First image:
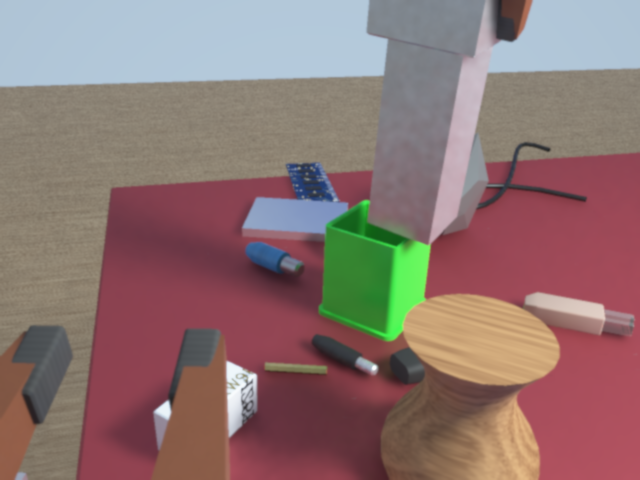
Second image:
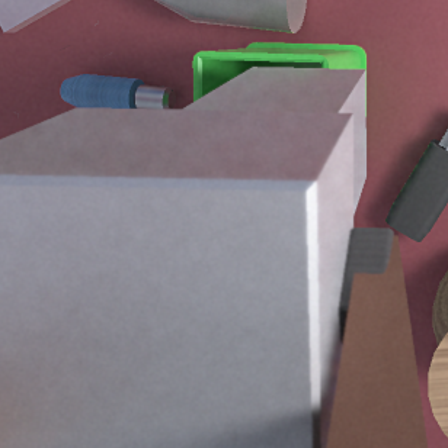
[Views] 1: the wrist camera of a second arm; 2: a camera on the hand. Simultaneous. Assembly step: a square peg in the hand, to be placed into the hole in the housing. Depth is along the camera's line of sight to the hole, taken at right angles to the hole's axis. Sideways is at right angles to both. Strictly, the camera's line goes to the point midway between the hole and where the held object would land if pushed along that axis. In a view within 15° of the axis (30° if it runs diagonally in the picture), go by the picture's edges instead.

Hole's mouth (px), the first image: [380, 222]
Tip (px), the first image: [412, 219]
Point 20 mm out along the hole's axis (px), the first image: [383, 187]
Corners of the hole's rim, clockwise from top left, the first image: [329, 225], [366, 202], [429, 219], [395, 245]
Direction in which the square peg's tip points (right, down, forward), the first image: [-0.04, 0.82, 0.57]
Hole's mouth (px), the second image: [260, 122]
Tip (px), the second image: [310, 123]
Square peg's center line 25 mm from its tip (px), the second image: [295, 143]
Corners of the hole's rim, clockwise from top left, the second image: [200, 59], [320, 62], [320, 184], [202, 179]
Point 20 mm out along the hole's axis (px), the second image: [238, 130]
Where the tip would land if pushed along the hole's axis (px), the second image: [315, 120]
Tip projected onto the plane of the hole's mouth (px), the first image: [411, 230]

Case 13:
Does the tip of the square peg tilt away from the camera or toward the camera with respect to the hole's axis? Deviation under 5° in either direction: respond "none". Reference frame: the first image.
Away

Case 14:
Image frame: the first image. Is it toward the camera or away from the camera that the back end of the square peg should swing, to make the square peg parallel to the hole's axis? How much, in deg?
7° away

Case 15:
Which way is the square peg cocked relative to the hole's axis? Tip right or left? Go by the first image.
Left

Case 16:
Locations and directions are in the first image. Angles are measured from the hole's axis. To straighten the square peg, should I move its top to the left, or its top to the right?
Top to the left

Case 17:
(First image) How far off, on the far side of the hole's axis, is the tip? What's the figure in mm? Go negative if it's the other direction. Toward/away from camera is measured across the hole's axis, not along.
-6.6

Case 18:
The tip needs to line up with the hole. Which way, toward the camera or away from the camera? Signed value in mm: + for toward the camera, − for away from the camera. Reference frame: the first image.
-6.6
